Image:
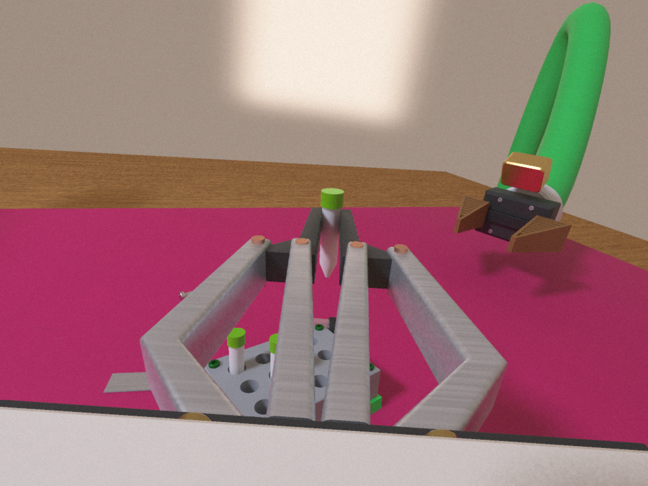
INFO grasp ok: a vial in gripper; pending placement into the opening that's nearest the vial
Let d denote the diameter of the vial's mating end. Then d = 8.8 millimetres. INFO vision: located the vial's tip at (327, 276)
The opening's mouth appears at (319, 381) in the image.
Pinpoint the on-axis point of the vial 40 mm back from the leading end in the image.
(332, 201)
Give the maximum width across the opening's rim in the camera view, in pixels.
18 px
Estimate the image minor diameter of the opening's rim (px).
13 px
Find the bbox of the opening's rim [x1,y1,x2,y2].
[310, 374, 328, 387]
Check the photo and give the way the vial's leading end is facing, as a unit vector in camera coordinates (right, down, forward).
[-0.05, 0.91, 0.41]
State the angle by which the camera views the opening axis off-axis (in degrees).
50°
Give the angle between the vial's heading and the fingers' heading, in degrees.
90°
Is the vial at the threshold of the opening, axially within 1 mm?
No
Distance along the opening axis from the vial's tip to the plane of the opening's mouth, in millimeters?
68.9 mm
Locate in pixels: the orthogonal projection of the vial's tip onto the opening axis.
(327, 273)
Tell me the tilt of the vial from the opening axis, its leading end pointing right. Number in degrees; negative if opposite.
0
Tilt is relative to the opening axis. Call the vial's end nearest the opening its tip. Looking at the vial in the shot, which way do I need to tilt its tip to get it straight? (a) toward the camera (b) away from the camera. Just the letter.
a
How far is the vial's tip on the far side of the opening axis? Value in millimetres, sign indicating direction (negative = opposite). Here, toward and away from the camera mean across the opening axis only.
-4.5
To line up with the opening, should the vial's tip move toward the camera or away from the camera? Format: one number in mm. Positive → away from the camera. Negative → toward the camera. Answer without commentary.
4.5
